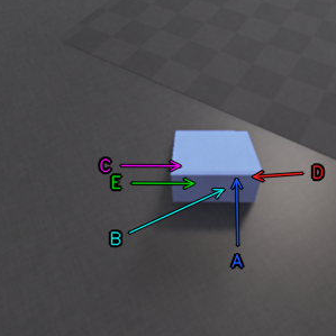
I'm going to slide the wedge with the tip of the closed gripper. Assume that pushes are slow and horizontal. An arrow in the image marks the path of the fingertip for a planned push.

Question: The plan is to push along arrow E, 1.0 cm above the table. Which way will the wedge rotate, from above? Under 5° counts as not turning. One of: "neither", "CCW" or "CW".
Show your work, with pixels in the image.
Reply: The push goes from (132, 183) to (193, 183).
In the image, it goes mostly right.
The center of mass is at (213, 165).
The push's line passes below the center of mass.
Pushing right, below the center of mass, turns it counterclockwise.
Answer: CCW
